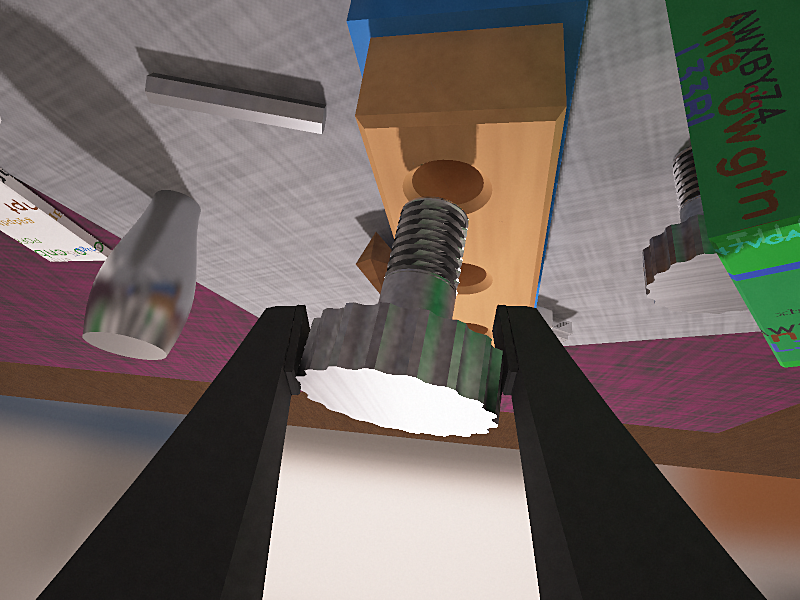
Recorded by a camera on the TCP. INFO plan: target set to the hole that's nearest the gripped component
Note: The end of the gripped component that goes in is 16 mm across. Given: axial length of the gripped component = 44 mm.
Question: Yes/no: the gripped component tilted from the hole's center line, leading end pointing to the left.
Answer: no
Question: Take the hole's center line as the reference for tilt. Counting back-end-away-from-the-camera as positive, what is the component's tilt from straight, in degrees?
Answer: -2 degrees
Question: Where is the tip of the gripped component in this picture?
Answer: (434, 217)
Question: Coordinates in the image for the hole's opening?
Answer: (447, 190)
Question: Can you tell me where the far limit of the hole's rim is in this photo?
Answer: (444, 211)
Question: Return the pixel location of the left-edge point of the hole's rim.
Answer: (411, 187)
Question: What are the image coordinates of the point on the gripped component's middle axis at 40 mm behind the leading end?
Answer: (399, 384)
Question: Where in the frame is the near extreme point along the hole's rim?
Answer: (449, 166)
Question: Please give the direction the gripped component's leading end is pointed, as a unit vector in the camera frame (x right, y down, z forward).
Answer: [0.20, -0.87, 0.45]
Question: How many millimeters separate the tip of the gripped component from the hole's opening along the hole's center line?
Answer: 8.0 mm
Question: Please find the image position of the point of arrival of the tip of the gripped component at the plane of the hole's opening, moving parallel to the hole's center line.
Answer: (437, 189)
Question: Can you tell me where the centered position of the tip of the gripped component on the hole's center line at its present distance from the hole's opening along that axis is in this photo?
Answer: (444, 218)
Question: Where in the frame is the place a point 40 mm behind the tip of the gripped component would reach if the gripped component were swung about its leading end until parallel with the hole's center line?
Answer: (418, 389)
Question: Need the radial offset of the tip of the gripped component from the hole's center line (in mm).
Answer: 2.2 mm
